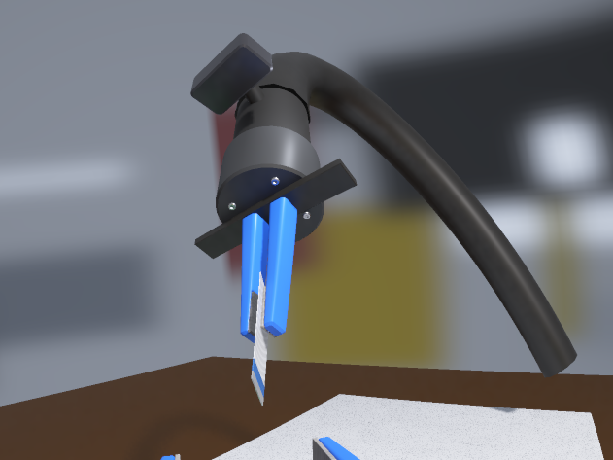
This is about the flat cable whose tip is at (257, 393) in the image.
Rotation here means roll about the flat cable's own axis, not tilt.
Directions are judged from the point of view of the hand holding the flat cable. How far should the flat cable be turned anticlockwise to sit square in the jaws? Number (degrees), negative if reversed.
-27.9
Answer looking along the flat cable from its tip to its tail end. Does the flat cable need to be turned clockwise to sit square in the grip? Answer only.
No
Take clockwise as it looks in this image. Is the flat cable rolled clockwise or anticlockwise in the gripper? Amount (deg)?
Clockwise, 27.9°
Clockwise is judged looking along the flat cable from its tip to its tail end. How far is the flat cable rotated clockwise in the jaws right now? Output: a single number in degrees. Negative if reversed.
27.9
